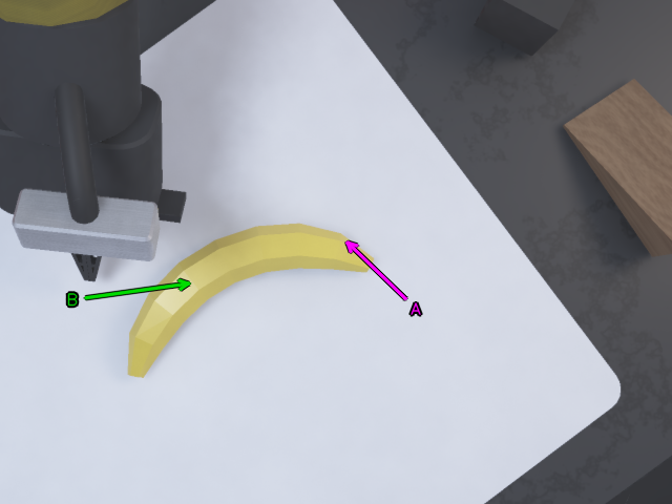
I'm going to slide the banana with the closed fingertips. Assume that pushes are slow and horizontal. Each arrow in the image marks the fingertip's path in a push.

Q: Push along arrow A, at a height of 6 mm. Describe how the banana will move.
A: It slides, and turns counterclockwise by about 10° (seen from above).
